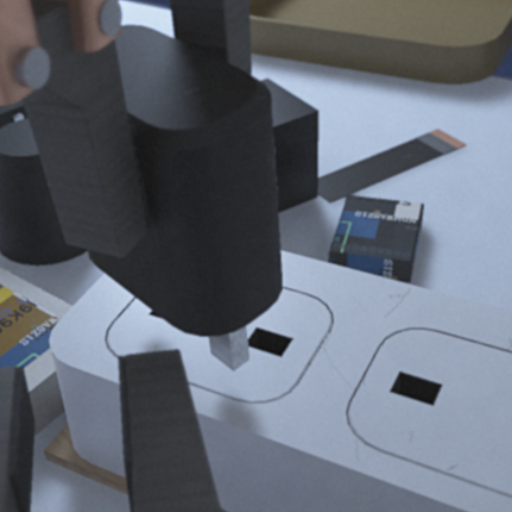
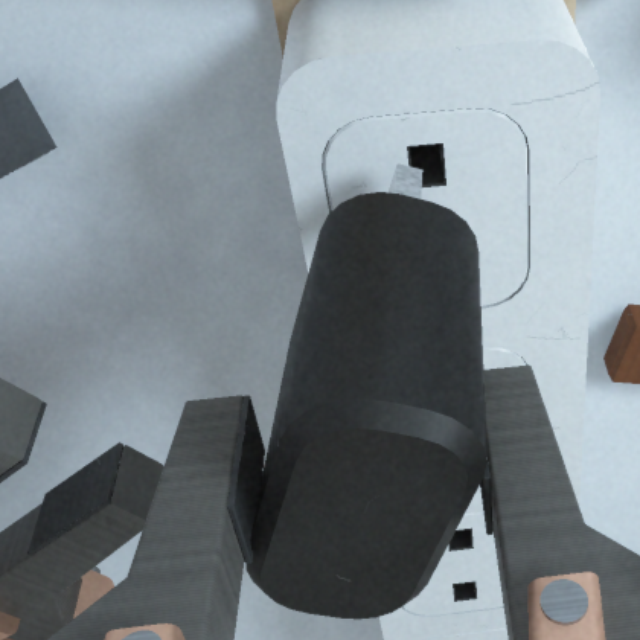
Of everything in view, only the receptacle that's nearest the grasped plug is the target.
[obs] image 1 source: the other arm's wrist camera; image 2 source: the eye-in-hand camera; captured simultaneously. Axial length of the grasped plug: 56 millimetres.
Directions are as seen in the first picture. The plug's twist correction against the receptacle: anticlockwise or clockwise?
The twist correction is anticlockwise.
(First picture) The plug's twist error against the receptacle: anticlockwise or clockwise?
The twist error is clockwise.
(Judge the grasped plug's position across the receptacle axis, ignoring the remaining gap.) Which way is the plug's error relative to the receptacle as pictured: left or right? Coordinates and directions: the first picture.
Left
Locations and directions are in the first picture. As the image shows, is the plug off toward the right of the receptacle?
No
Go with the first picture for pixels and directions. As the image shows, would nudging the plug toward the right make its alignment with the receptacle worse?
No
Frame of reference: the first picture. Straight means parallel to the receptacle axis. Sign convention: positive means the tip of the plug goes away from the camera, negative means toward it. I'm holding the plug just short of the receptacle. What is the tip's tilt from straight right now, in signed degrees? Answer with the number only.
4
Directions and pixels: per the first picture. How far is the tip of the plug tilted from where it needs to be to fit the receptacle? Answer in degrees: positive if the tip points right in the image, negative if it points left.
+2°
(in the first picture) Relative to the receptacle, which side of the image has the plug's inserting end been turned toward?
Right
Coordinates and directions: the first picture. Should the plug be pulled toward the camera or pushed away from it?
pushed
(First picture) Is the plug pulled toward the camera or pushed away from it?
pulled
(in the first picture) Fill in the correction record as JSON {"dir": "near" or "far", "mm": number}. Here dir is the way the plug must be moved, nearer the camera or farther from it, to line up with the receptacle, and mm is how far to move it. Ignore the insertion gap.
{"dir": "far", "mm": 5.6}
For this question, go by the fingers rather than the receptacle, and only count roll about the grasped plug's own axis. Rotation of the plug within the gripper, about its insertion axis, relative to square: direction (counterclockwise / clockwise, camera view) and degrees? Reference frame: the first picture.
clockwise, 21°
